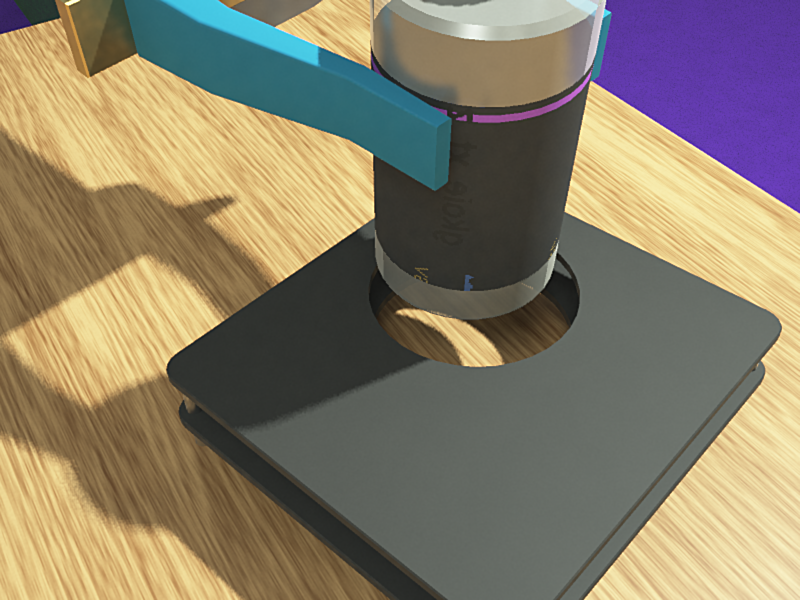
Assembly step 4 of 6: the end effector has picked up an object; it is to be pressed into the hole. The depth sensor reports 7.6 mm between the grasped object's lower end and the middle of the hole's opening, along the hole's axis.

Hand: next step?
Tilt the object's top 6 degrees away from the camera, pivoting on its leading end. Move the object 7 mm toward the camera. Then slide it straight in.
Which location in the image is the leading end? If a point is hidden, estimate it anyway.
[464, 254]
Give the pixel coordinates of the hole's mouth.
[473, 288]
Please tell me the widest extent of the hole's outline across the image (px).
211
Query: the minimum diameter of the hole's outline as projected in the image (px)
143
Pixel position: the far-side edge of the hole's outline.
[475, 222]
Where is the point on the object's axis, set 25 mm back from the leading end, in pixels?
[469, 193]
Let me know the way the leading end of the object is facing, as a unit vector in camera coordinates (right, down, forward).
[0.00, 0.65, 0.76]
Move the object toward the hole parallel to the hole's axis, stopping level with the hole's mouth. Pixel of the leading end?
[463, 273]
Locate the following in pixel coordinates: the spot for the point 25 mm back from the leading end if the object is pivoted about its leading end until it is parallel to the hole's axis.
[466, 186]
